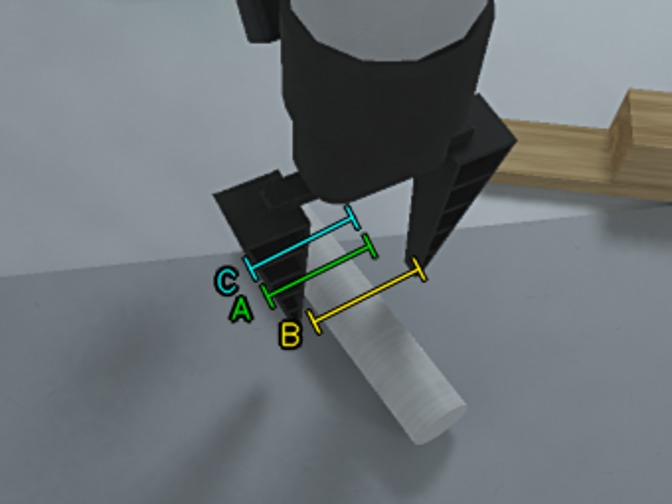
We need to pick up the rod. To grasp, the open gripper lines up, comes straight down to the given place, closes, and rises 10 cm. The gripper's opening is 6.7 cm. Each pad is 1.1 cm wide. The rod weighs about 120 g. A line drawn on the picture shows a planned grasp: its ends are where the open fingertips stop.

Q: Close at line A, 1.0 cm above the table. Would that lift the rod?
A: Yes
